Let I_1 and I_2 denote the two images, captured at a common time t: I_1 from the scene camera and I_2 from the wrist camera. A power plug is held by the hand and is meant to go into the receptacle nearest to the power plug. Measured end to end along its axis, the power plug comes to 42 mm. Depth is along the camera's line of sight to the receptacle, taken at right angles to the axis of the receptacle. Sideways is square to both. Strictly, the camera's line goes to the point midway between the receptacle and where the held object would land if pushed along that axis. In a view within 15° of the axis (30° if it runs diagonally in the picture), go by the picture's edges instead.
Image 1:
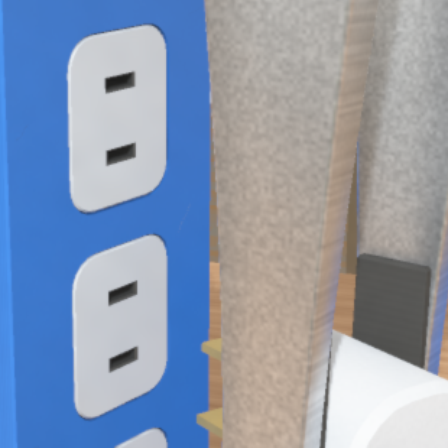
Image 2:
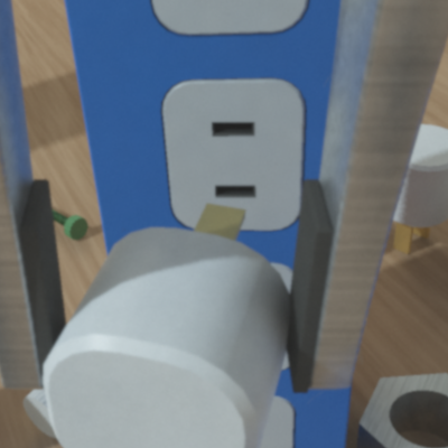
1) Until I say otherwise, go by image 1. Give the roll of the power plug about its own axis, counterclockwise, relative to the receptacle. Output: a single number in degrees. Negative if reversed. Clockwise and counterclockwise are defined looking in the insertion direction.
-4
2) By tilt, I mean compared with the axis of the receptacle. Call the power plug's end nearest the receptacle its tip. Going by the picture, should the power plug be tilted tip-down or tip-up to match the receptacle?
tip-down
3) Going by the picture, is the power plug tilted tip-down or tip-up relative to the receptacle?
tip-up
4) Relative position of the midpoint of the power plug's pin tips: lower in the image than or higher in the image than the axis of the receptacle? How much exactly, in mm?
Lower, 2.7 mm
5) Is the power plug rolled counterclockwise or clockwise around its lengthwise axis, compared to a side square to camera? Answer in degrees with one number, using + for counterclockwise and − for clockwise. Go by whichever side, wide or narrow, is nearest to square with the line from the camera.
+32
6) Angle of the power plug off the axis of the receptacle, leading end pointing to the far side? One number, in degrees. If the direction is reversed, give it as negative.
+8
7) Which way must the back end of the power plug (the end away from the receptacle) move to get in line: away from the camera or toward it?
Away from the camera
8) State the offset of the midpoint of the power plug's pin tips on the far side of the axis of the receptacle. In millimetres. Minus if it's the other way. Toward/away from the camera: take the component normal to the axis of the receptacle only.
+1.5
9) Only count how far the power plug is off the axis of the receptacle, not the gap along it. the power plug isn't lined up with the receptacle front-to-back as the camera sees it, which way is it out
back, away from the camera
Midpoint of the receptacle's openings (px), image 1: (123, 326)
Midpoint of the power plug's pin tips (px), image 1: (211, 378)
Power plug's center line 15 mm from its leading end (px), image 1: (276, 413)
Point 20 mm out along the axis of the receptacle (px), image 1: (211, 360)
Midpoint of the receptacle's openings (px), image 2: (234, 161)
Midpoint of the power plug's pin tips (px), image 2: (225, 241)
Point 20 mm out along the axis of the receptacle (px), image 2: (225, 224)
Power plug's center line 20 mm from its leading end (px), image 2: (191, 320)
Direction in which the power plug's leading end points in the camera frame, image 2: [0.29, -0.65, 0.70]
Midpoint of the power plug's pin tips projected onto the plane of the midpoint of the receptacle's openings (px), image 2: (233, 176)
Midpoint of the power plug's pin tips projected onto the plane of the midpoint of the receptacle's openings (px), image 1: (122, 342)
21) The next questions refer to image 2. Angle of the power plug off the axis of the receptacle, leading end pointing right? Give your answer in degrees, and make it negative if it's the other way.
+9
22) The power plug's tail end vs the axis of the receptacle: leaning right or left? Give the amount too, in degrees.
Left, 9 degrees
